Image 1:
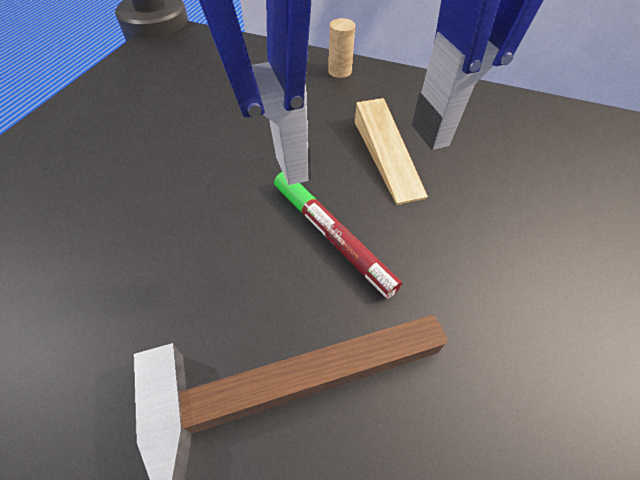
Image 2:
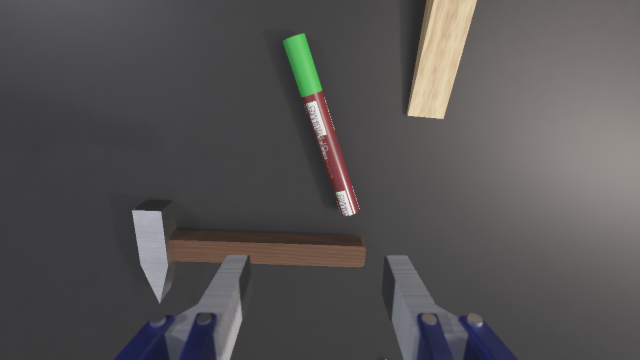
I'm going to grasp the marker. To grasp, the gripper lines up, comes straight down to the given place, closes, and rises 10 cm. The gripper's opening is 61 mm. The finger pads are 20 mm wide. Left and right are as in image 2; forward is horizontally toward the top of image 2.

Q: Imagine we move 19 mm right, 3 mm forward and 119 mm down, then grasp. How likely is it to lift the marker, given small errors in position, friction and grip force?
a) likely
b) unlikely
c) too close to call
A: c
